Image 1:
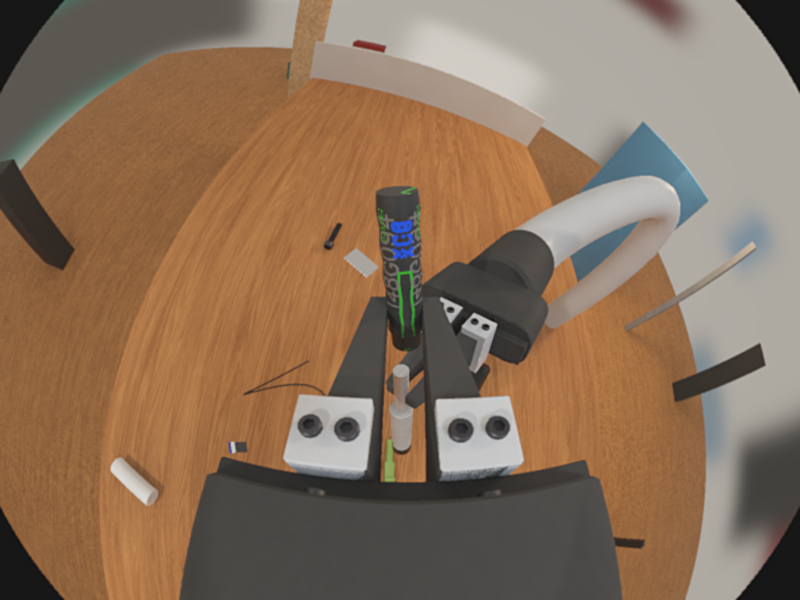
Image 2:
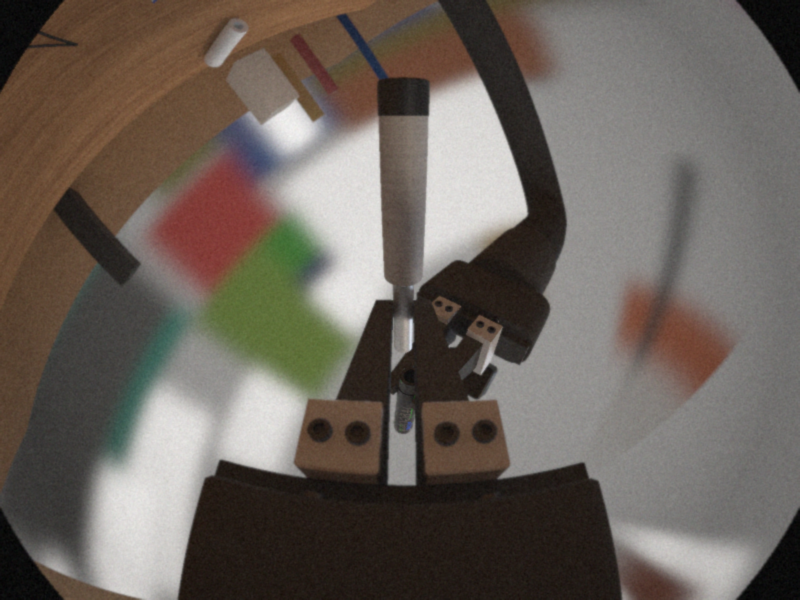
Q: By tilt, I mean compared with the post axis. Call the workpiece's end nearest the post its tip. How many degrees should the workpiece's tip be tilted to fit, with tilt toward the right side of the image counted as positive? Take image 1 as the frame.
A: -3.1°
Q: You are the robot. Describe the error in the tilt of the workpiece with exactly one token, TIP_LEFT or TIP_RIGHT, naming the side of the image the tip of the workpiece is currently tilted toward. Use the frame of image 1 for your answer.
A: TIP_RIGHT
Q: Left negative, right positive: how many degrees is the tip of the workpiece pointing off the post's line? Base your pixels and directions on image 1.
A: 3.1°
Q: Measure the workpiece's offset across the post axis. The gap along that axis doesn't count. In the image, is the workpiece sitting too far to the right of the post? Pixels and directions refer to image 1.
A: Yes
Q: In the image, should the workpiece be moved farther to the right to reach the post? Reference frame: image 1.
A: No
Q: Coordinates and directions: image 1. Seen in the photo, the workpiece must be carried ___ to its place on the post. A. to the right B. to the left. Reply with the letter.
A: B
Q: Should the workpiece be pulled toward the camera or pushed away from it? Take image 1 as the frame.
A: pushed
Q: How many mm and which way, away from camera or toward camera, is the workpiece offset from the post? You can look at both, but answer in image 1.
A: 4 mm toward the camera.
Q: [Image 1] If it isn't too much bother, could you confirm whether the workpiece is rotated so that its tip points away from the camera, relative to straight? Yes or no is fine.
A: No
